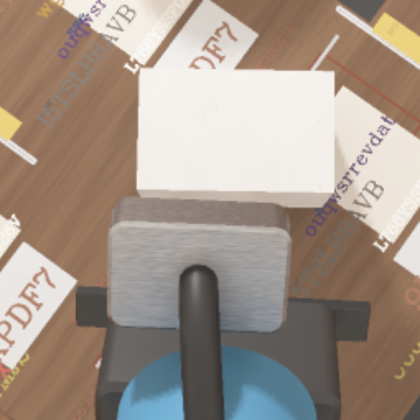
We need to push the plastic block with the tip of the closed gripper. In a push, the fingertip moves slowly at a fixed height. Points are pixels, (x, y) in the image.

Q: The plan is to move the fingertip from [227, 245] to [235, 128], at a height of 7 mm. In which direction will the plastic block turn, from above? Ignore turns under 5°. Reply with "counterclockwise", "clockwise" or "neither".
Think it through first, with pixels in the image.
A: In the image, it goes mostly up.
The center of mass is at [235, 141]. Projected to the push's height, it's at [234, 149].
The push's line passes through the center of mass.
Pushing up, through the center of mass, slides it with almost no turn.
Answer: neither
